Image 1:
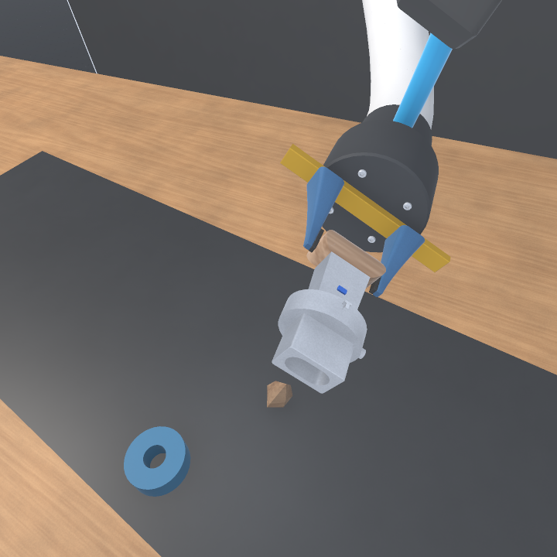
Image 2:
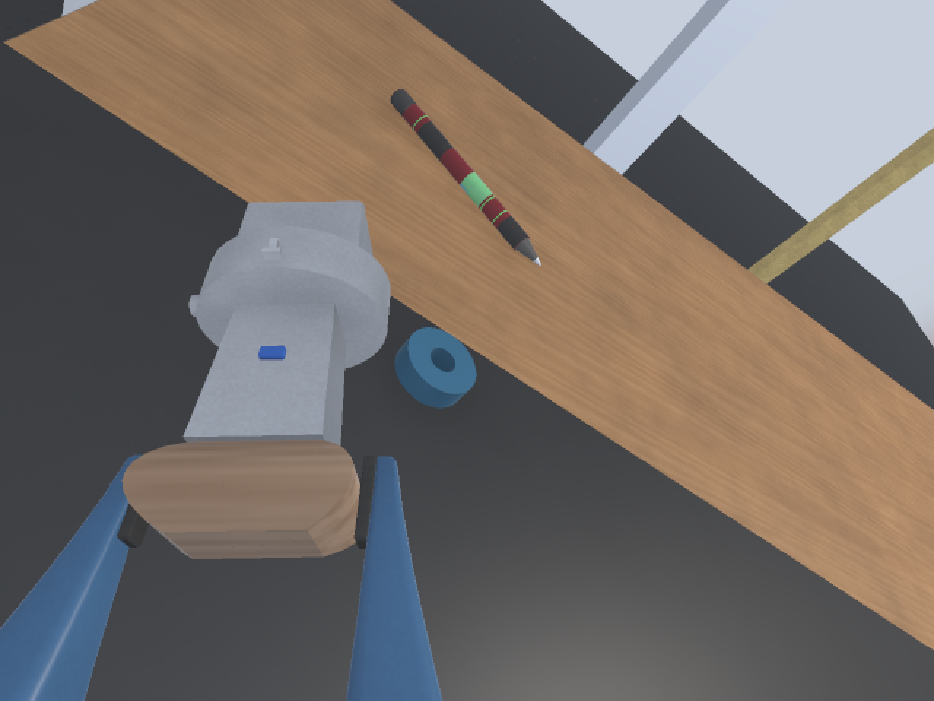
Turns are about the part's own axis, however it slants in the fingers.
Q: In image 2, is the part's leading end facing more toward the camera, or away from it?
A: away
